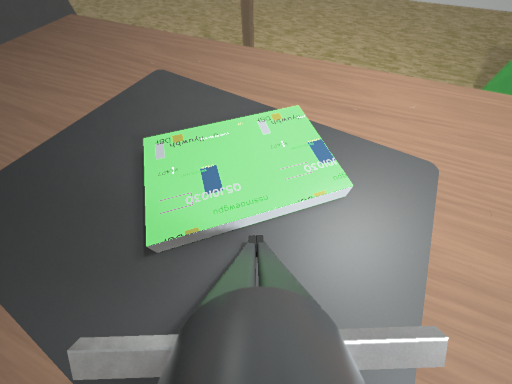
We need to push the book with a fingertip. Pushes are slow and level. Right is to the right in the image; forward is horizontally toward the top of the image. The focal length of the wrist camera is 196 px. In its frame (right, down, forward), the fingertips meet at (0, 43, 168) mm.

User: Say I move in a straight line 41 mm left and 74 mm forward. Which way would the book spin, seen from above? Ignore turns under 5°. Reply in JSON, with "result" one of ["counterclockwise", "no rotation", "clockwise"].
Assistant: {"result": "clockwise"}
